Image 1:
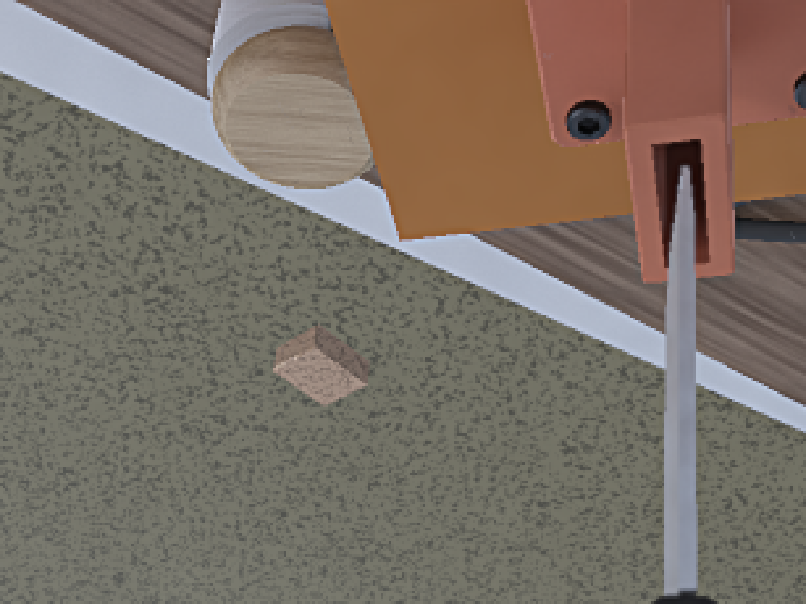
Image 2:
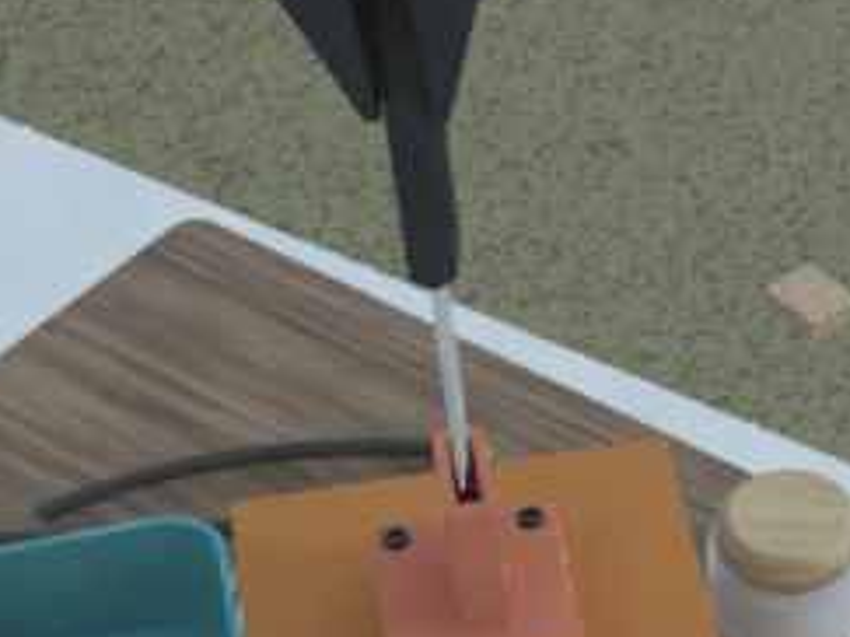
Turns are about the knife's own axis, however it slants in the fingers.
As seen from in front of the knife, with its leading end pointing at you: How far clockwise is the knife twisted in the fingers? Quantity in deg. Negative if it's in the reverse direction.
3
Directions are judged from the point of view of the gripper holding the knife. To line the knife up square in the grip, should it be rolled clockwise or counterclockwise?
clockwise
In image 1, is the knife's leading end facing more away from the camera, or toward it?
away
